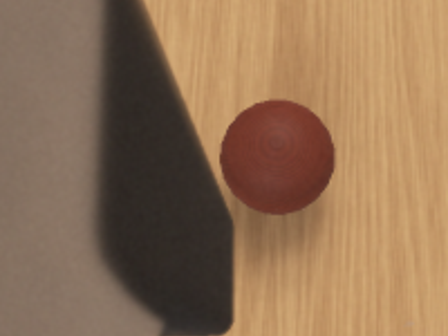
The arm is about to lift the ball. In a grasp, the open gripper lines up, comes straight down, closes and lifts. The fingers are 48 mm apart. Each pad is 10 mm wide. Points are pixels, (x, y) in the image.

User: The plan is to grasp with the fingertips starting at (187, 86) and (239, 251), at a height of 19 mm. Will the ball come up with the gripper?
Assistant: No
